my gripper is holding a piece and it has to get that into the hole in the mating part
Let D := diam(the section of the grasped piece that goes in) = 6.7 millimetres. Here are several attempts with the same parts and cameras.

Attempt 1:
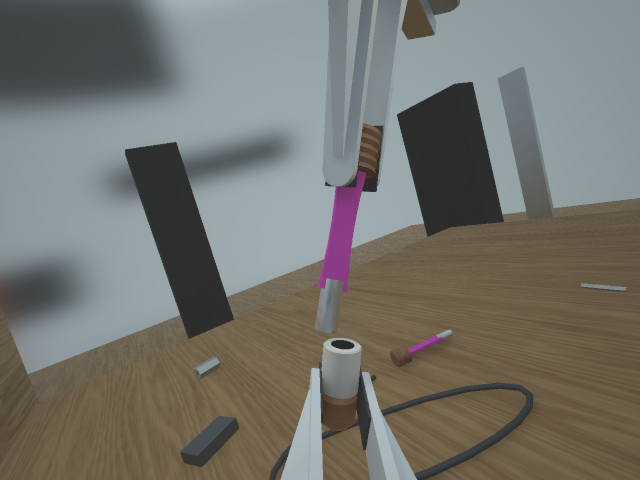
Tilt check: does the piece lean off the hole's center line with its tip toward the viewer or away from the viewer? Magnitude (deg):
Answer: toward, 10 deg

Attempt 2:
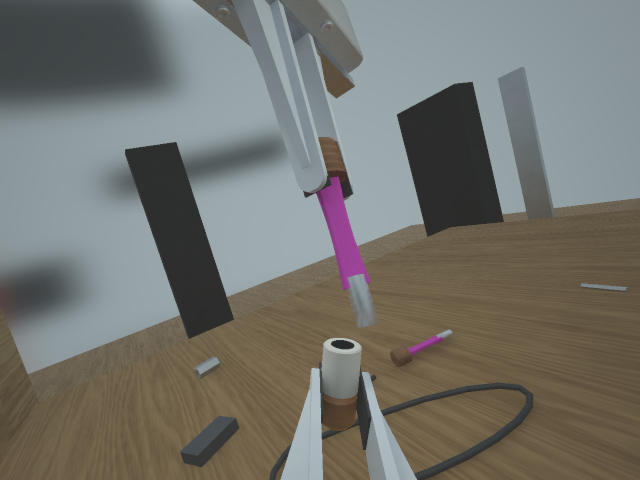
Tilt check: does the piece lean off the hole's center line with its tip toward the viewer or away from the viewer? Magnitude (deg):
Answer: toward, 17 deg

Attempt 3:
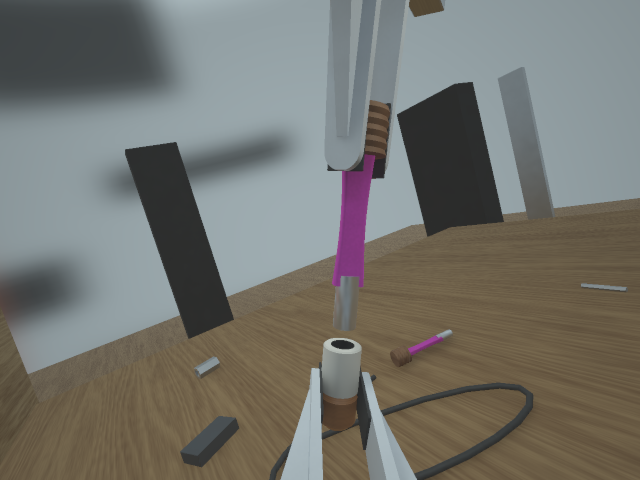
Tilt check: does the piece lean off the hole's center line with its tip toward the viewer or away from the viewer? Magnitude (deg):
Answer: 0 deg

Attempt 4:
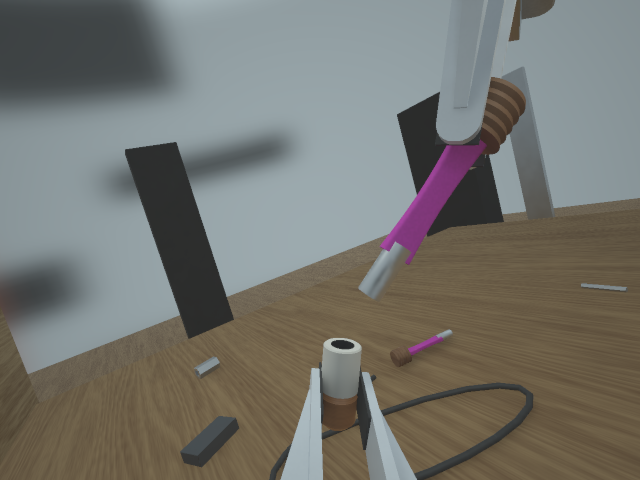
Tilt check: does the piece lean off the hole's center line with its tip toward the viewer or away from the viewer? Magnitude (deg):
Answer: toward, 7 deg

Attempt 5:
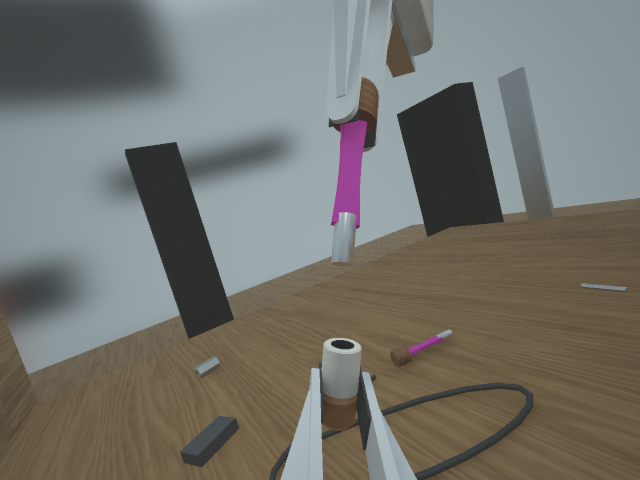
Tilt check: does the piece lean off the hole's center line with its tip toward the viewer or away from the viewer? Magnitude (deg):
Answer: toward, 21 deg
